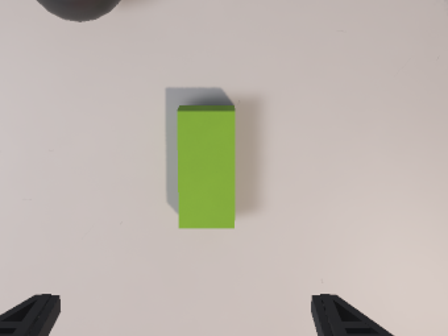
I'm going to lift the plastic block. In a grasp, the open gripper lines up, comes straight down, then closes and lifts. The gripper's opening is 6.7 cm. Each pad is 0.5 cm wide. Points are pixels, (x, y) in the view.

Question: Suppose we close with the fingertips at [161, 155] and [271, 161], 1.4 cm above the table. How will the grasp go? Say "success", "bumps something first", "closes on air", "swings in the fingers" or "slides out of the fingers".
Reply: success
